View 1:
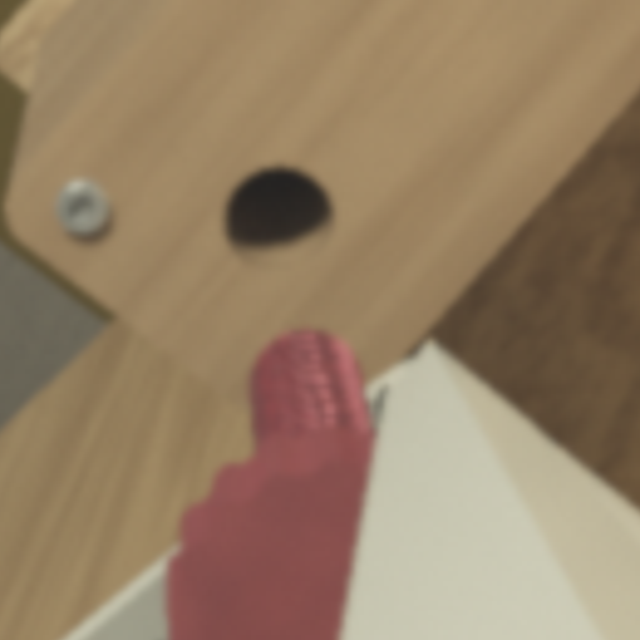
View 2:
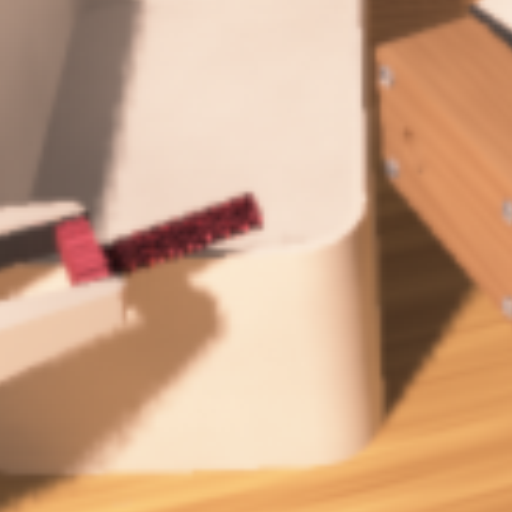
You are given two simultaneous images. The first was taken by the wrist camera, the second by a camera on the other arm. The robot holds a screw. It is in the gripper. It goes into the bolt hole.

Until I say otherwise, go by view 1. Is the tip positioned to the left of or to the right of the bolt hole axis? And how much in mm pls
right, 0.4 mm

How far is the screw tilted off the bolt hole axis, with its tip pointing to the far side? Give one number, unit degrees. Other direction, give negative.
0

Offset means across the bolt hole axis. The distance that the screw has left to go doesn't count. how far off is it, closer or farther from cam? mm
farther, 1.1 mm

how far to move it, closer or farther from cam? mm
closer, 1.1 mm
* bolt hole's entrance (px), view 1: (278, 219)
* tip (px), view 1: (305, 380)
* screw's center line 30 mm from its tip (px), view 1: (331, 564)
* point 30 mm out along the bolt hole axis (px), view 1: (295, 345)
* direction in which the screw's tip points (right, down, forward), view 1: [-0.14, -0.20, 0.97]
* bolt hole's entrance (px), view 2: (413, 151)
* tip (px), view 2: (256, 210)
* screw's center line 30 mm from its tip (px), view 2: (110, 260)
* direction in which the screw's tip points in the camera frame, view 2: [0.91, -0.29, 0.31]
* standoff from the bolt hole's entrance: 34.0 mm
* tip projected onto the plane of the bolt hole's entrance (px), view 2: (412, 154)
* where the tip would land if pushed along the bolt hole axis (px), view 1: (284, 232)
